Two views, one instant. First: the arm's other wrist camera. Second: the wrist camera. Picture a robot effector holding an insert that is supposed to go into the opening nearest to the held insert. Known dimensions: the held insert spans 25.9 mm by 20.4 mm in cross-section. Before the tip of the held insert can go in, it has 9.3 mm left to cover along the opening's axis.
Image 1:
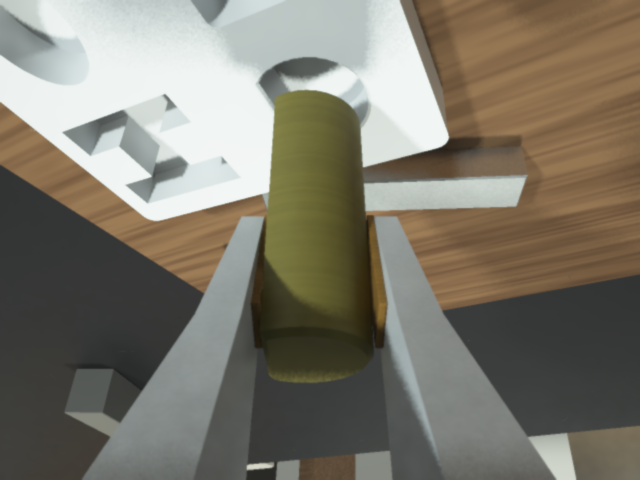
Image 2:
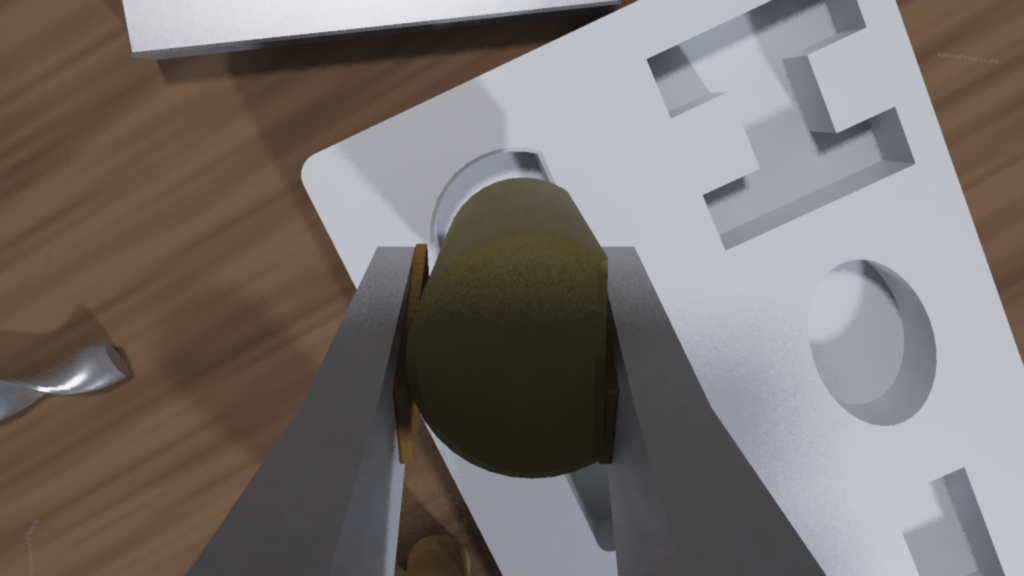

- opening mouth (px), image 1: (311, 106)
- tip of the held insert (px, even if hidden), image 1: (308, 127)
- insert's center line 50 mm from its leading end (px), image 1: (305, 311)
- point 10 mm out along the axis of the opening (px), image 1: (309, 134)
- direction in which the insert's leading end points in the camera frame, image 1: [0.00, -0.83, 0.55]
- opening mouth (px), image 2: (517, 235)
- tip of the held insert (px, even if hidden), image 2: (522, 254)
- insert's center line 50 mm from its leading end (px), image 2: (530, 336)
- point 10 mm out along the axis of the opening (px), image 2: (520, 244)
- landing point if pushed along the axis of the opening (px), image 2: (519, 245)
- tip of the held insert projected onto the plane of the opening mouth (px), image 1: (309, 100)

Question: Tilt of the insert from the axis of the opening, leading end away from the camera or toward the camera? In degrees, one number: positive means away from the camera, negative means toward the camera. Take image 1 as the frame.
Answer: 1

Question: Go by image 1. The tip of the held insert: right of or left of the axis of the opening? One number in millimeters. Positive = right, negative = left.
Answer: -0.5

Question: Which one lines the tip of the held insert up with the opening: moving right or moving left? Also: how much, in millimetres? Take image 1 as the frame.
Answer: right, 0.5 mm

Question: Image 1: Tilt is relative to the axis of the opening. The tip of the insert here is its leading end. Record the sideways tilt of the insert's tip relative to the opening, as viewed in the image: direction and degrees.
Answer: Left, 2°

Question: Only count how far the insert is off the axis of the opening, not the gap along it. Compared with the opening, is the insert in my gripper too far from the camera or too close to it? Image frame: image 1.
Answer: It's too close to the camera.

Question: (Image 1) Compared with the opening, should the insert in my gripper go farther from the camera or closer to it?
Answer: It should go farther from the camera.

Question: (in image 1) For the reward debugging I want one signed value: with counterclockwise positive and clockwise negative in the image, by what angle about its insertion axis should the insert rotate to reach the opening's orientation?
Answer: 25°

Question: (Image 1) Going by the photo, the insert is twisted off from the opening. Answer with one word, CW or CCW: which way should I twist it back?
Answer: CCW
